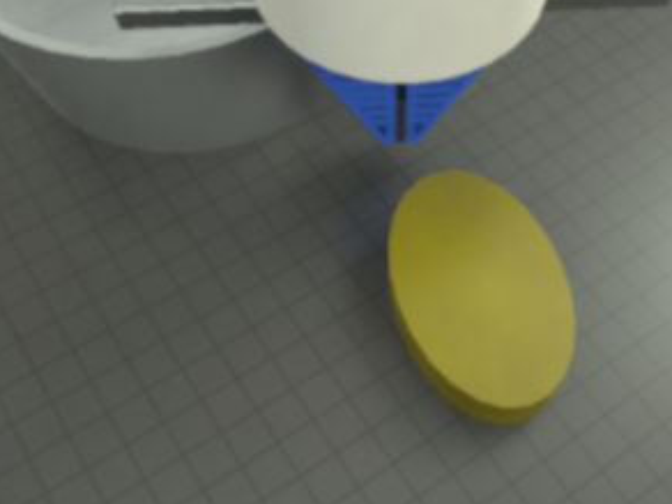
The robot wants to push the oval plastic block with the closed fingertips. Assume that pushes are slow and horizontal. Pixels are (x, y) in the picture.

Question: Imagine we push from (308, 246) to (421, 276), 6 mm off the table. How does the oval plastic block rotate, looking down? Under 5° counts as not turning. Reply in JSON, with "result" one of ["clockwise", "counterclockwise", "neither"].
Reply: {"result": "neither"}
